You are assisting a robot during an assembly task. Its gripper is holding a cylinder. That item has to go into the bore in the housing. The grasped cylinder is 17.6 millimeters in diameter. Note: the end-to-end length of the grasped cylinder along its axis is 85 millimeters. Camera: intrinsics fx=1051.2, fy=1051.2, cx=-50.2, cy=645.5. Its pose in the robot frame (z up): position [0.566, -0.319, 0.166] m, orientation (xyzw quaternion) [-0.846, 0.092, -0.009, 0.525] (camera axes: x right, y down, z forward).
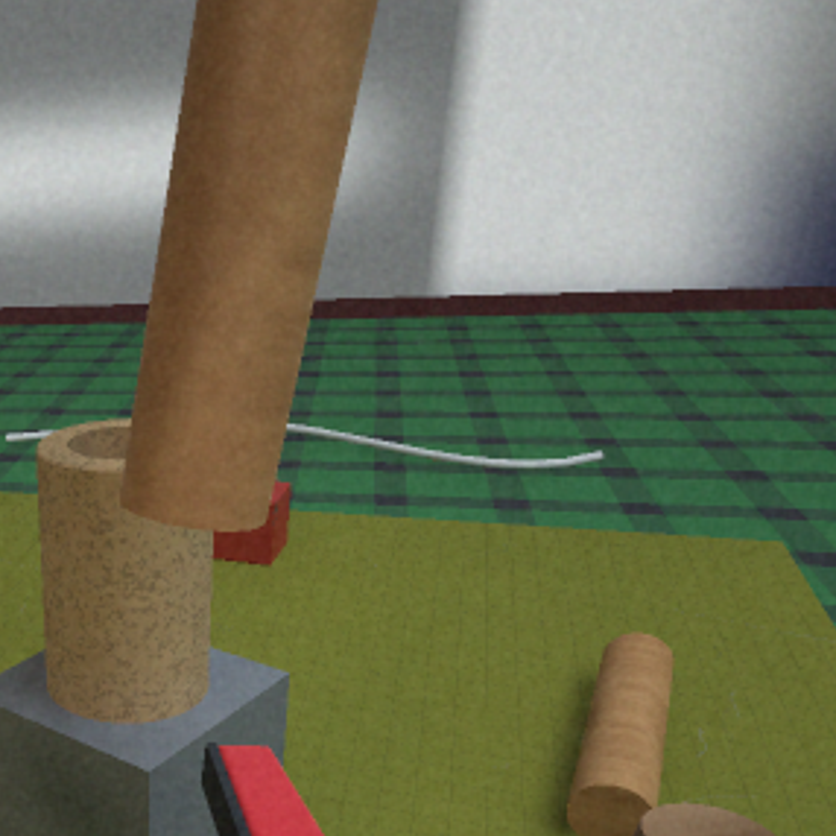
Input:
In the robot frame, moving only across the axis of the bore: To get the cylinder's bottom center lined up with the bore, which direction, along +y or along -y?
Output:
+y
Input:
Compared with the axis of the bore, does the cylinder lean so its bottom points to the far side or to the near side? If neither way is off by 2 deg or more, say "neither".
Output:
Near side
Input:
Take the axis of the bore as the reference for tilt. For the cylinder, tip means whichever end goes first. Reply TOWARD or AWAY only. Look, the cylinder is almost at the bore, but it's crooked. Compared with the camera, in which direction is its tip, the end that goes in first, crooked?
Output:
TOWARD
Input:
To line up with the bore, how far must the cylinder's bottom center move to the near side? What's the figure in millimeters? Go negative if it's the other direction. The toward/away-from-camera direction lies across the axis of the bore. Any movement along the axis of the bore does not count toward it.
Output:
-43.2
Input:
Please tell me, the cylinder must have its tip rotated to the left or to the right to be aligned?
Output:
To the right.
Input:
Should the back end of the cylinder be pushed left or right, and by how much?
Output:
Left, 9°
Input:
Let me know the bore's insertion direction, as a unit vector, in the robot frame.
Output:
[0.00, 0.00, -1.00]
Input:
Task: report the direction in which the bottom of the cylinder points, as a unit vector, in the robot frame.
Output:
[-0.18, -0.03, -0.98]
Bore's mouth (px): (124, 441)
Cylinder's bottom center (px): (191, 509)
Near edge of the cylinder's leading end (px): (195, 529)
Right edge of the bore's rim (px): (183, 439)
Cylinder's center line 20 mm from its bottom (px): (223, 338)
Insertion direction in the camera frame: [0.08, 0.89, 0.45]
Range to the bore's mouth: 17.3 cm
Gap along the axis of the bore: 4.0 mm
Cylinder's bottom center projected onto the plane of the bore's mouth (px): (191, 540)
